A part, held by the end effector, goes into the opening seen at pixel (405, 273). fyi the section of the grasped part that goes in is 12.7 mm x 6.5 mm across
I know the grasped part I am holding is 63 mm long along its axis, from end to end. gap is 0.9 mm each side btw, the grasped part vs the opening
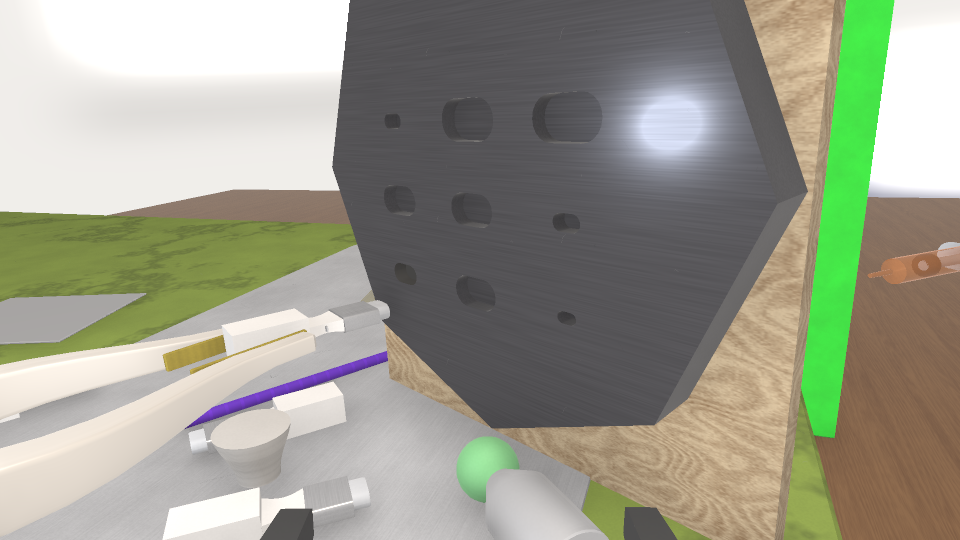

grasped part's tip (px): (383, 308)
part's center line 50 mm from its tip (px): (264, 338)
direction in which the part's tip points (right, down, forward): [0.81, -0.19, 0.56]
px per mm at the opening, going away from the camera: 1.4
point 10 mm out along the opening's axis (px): (385, 279)
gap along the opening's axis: 4 mm
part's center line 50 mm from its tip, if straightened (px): (272, 345)
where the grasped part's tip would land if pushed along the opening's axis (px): (390, 306)

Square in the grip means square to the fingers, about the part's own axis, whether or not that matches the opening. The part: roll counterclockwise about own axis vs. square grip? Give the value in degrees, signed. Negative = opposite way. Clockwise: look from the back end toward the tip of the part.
0

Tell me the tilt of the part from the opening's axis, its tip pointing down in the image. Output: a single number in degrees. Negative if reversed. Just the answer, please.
4

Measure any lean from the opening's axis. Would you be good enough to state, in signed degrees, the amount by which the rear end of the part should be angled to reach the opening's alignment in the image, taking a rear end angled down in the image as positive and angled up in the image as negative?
+4°

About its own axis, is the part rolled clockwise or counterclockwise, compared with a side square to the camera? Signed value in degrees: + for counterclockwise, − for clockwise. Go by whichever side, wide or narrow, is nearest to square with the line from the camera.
-19

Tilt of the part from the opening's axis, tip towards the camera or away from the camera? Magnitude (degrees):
towards, 8°

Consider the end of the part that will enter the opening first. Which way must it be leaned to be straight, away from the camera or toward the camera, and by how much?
Away from the camera, 8°

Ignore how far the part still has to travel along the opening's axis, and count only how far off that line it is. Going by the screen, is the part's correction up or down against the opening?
The correction is up on the screen.

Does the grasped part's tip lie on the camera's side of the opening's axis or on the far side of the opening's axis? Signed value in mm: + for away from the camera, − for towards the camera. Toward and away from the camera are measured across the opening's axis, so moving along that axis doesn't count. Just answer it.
18

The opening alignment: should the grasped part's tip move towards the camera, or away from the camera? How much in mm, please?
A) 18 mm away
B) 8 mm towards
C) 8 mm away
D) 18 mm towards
D
